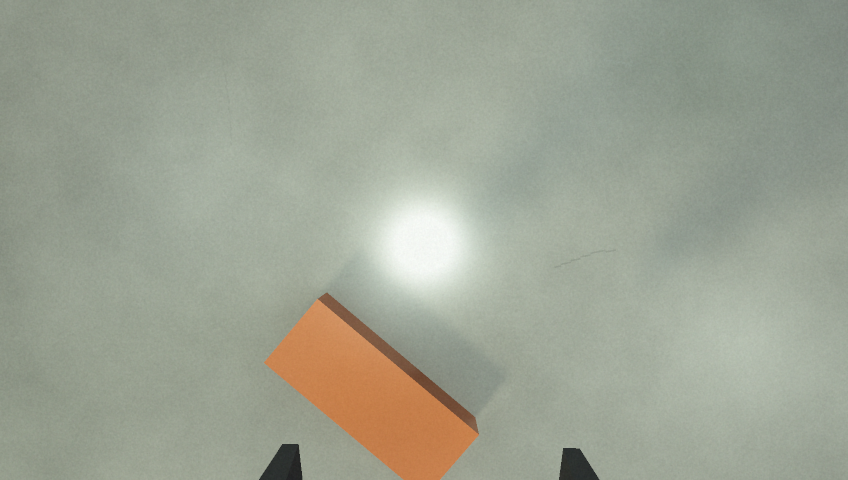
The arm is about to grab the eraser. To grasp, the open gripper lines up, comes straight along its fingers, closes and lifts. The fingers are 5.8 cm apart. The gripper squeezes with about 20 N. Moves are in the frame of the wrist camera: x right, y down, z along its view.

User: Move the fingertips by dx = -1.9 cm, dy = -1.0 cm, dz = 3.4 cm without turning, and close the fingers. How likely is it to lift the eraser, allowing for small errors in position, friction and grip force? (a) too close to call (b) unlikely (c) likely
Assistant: c

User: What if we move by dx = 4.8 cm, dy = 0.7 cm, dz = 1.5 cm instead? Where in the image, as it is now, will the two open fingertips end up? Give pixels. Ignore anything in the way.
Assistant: (504, 467) and (734, 470)
